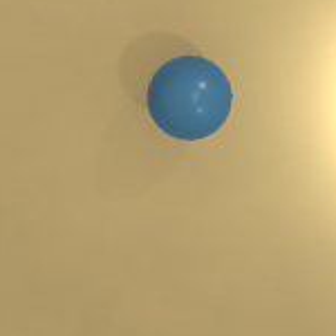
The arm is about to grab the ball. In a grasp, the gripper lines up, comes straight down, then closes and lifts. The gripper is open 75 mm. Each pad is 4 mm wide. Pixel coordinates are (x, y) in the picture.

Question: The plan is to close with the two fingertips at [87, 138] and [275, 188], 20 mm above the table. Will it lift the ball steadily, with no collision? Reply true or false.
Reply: false
